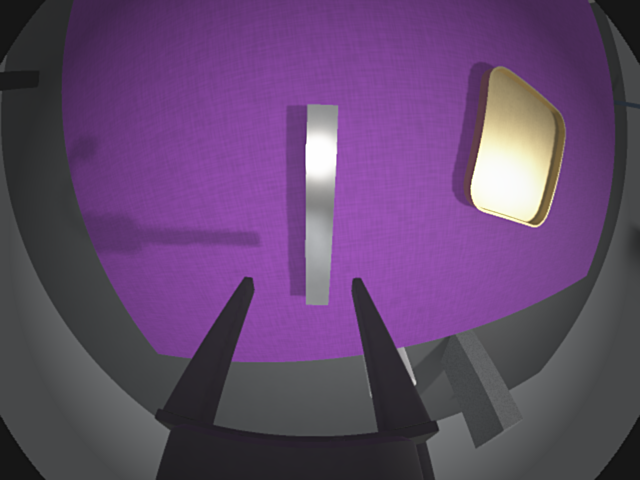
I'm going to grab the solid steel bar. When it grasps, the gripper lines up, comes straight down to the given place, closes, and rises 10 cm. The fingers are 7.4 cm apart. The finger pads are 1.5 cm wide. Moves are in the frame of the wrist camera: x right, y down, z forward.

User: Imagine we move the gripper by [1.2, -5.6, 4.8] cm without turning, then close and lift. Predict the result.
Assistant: It's held firmly, and lifts cleanly.

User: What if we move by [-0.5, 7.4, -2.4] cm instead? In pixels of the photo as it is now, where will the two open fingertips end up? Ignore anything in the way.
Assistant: [247, 382] and [345, 385]

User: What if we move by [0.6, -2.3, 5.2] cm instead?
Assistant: [274, 251] and [350, 251]

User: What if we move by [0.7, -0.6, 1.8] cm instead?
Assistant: [267, 273] and [357, 273]
